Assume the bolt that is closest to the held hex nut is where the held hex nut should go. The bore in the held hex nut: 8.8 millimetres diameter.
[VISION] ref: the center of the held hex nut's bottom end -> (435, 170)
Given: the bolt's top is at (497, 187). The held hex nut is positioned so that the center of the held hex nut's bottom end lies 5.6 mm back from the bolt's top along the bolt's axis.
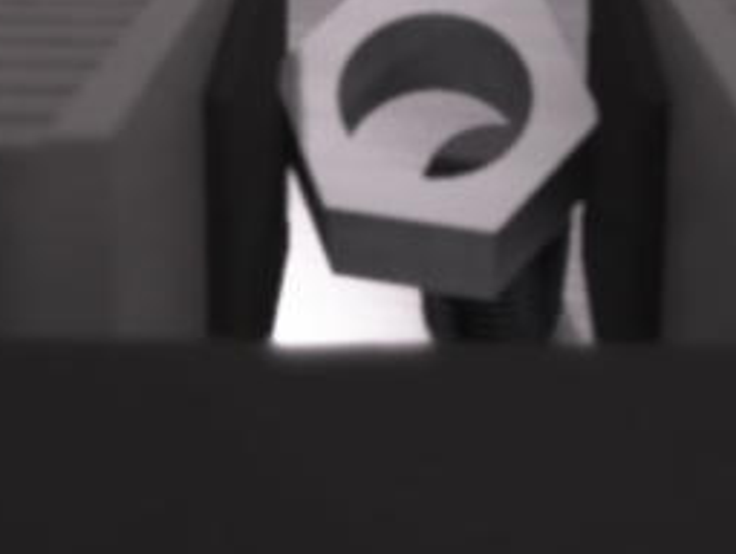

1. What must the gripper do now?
Shift the held hex nut 3.1 mm to the right and 2.5 mm further from the camera. Then slide it straight on.

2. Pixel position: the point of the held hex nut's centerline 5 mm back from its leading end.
(435, 114)

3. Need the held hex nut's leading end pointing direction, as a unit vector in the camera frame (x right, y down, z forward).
[-0.01, 0.58, 0.81]

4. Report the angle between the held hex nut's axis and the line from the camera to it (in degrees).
30

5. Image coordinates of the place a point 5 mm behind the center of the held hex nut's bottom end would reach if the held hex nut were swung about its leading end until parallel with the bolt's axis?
(436, 114)
